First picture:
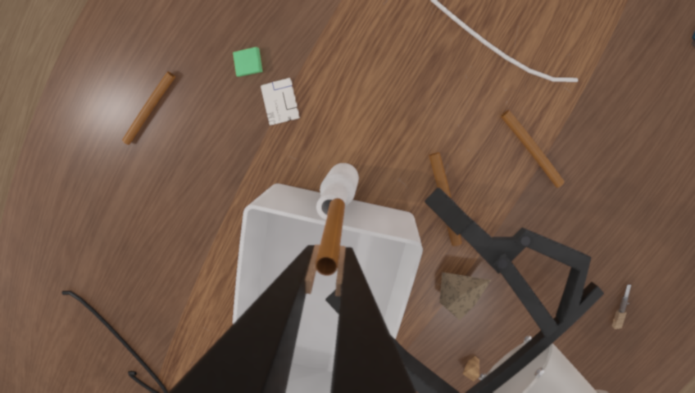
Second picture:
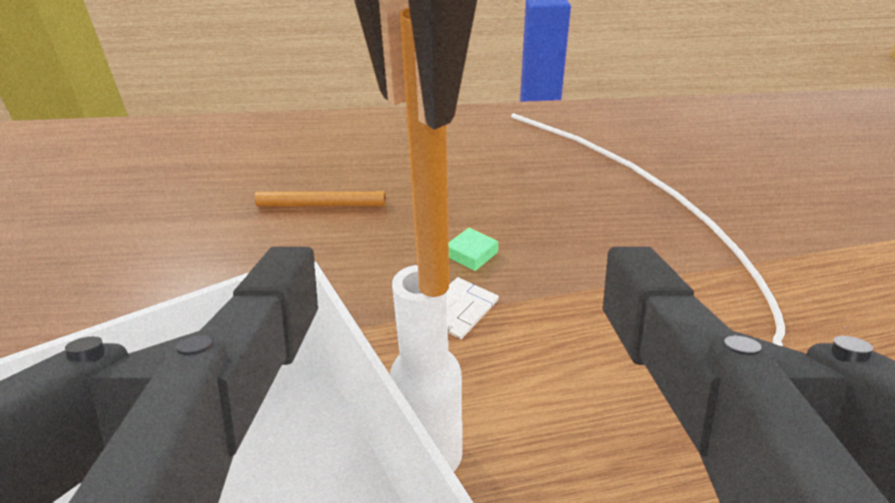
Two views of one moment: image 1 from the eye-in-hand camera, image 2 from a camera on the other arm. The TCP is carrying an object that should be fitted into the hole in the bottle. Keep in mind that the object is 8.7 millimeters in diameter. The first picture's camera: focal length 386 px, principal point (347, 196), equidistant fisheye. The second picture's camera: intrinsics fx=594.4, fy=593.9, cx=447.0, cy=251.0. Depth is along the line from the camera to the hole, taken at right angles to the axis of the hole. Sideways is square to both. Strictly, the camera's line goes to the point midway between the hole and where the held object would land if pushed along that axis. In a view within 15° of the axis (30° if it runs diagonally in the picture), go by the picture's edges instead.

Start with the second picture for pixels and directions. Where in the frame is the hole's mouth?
(419, 282)
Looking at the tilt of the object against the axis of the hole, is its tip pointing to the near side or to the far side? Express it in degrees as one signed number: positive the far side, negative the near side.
4
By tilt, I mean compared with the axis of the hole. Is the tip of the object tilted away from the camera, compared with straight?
Yes
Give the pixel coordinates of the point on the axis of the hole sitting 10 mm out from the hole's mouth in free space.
(417, 255)
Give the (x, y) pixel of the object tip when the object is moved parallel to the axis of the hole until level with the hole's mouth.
(434, 287)
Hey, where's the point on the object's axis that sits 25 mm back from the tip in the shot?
(431, 216)
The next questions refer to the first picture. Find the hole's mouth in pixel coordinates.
(329, 207)
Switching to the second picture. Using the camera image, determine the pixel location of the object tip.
(434, 286)
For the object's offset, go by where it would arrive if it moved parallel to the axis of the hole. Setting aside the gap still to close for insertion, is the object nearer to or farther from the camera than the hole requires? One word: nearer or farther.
nearer
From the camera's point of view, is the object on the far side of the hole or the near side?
The near side
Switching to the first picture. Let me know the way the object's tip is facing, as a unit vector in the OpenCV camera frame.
[0.03, -0.28, 0.96]
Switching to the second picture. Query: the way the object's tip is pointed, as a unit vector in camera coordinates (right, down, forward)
[0.02, 0.74, 0.67]
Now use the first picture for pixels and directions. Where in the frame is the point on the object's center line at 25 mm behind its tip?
(334, 220)
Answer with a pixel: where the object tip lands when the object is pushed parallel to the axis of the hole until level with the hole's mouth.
(337, 204)
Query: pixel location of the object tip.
(337, 205)
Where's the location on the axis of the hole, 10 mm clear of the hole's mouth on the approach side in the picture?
(327, 212)
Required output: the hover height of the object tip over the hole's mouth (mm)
1
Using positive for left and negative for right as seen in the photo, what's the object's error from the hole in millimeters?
-4 mm
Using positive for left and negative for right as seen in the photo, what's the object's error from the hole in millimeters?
-4 mm
